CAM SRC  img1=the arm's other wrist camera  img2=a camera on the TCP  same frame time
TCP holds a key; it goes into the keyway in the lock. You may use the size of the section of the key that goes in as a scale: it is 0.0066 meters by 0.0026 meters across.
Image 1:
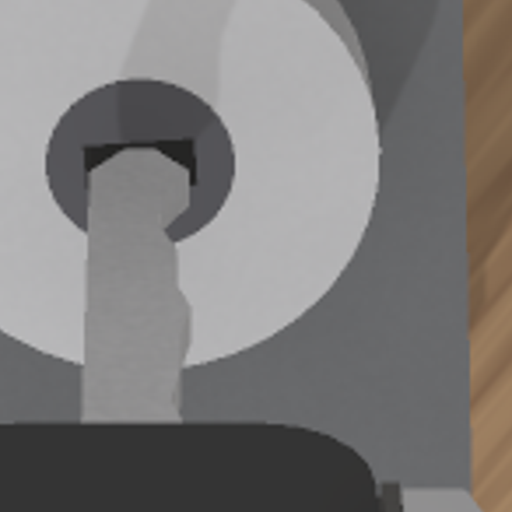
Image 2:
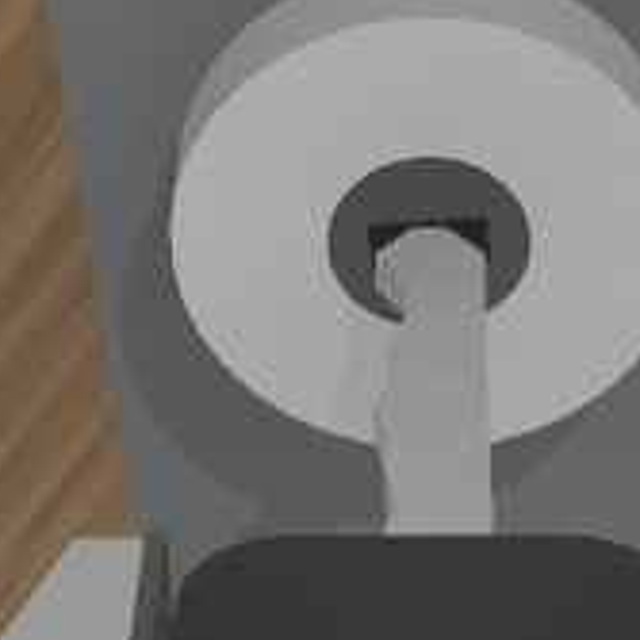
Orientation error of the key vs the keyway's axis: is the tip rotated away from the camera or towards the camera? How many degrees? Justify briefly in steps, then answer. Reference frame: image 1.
If it were straight, the key would be seen about 27° from end-on
It's seen about 29° from end-on
Its back end leans 29 - 27 = 2° away from the camera, so its tip points towards the camera
Answer: towards, 2 degrees

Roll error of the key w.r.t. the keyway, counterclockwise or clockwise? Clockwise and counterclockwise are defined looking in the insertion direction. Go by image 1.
clockwise
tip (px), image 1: [140, 166]
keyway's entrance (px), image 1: [140, 165]
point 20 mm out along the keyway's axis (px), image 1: [139, 315]
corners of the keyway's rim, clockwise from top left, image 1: [82, 145], [194, 138], [197, 184], [87, 191]
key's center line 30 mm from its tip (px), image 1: [140, 427]
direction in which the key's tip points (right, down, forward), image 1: [0.00, -0.51, 0.86]
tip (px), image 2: [429, 246]
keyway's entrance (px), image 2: [429, 243]
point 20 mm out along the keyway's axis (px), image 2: [430, 442]
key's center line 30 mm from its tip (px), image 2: [429, 537]
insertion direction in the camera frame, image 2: [0.00, -0.56, 0.83]
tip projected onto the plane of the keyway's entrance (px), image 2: [429, 244]
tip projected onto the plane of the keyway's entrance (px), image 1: [140, 164]

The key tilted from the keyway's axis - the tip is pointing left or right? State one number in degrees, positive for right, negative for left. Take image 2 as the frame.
0

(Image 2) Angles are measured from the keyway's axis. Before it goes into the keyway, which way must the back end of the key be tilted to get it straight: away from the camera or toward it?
The back end must be tilted 3° away from the camera.

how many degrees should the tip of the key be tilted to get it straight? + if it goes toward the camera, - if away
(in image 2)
+3°
